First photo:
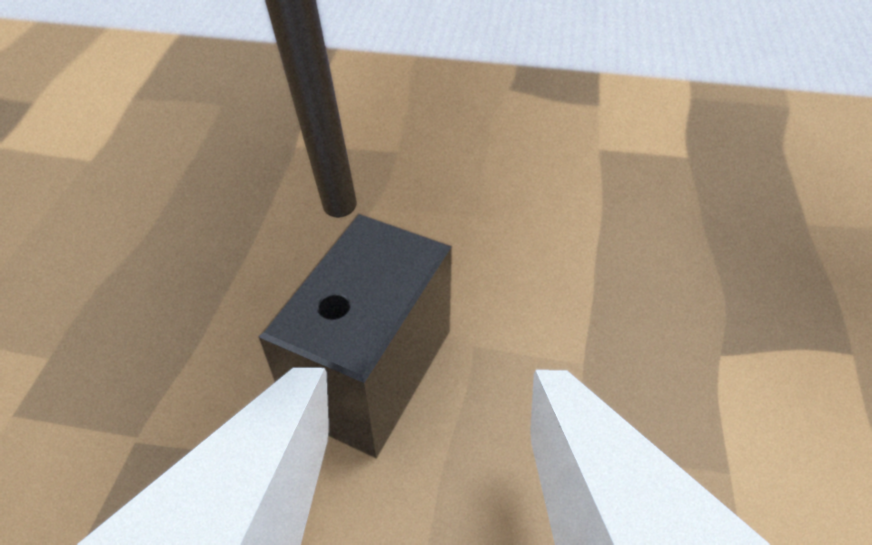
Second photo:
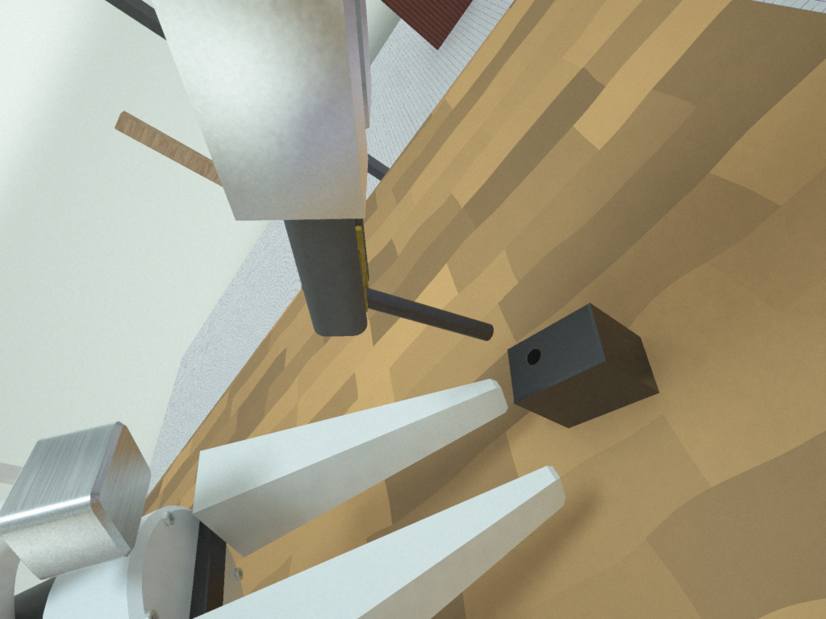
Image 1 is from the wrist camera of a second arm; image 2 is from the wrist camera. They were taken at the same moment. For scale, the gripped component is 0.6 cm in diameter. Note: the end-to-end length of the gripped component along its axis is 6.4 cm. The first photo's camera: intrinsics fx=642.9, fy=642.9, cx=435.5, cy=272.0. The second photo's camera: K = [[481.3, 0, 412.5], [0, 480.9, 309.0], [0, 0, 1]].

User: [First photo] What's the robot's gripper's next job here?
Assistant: Tilt the gripped component's rear end 3.1 degrees right and 10.6 degrees away from the camera, pivoting on its tip. Move the gripped component 4.4 mm left. Then push it straight in.
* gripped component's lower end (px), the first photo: x=339, y=204
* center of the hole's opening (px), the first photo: x=333, y=306
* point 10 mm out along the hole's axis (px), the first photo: x=327, y=274
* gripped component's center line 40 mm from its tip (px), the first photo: x=292, y=7
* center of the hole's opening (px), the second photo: x=533, y=356
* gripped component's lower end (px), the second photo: x=488, y=332
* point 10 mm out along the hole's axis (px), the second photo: x=515, y=346
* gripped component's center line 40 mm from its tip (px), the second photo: x=382, y=302
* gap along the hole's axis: 27.2 mm
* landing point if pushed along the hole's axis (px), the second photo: x=540, y=360
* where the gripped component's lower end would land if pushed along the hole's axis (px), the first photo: x=354, y=301
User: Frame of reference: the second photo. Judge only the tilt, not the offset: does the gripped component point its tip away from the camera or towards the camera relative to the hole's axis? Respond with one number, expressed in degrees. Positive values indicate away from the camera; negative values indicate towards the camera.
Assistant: -3.8
